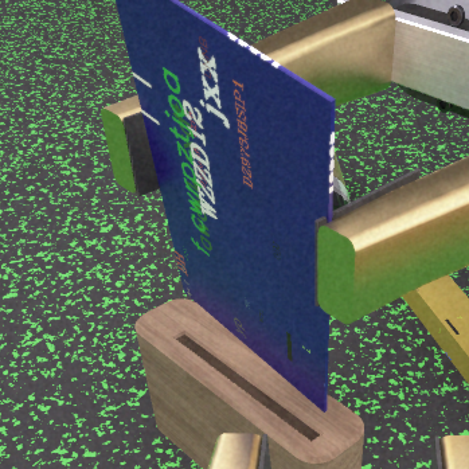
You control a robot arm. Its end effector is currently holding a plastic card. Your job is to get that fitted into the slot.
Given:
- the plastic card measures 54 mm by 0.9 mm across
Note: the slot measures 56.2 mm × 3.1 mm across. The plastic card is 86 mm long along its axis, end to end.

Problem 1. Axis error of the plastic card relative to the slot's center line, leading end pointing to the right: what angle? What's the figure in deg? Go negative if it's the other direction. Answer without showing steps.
2

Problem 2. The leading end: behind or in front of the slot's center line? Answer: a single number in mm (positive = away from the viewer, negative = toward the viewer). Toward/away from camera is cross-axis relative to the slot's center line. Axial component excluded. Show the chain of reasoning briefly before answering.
Leading end at (251, 348), slot at (243, 381)
Gap along the axis ≈ 12.0 mm
Pushed straight in, it lands at (254, 382)
Its miss has a component of 1.7 px toward the viewer
Scale that way ≈ 2.51 px/mm
Offset = 1.7 / 2.51 = 0.7 mm
Answer: -0.7

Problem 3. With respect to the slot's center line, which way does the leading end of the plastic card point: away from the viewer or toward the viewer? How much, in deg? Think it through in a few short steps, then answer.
If it were straight, the plastic card would be seen about 50° from end-on
It's seen about 37° from end-on
Its back end leans 50 - 37 = 13° toward the viewer, so its leading end points away from the viewer
Answer: away, 13°

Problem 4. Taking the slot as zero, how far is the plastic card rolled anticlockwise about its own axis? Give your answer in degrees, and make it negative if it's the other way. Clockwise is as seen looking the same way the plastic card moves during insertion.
0

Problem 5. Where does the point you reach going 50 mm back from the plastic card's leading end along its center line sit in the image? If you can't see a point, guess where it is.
(232, 199)

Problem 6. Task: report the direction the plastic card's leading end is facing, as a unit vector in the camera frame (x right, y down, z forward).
[-0.01, 0.53, 0.85]

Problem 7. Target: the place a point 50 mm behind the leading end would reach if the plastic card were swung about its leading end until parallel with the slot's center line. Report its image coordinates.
(237, 166)

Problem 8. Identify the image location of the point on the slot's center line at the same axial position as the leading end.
(239, 347)
